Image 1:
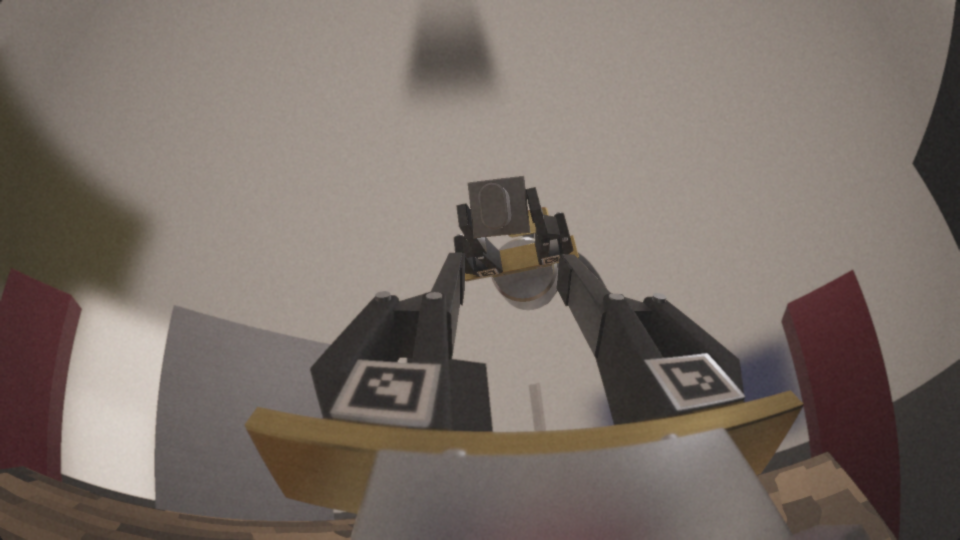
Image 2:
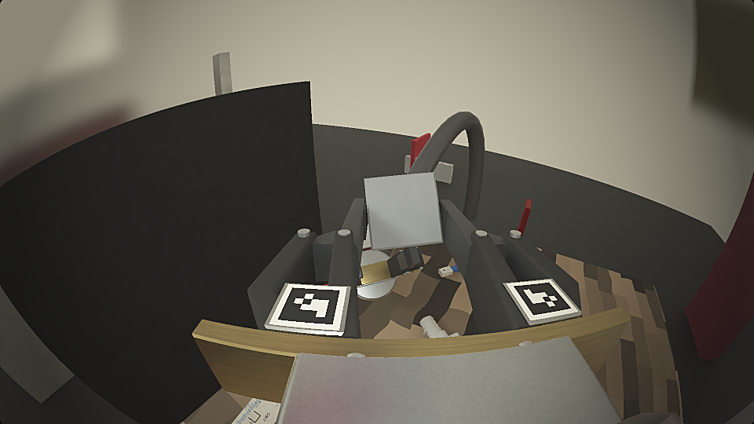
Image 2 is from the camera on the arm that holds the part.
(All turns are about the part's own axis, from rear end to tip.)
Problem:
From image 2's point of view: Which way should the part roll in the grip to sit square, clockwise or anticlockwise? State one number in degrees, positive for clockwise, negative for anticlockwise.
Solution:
7
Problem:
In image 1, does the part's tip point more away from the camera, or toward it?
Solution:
Toward
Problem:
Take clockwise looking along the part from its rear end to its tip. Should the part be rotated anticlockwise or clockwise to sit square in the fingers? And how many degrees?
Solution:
Clockwise, 7°
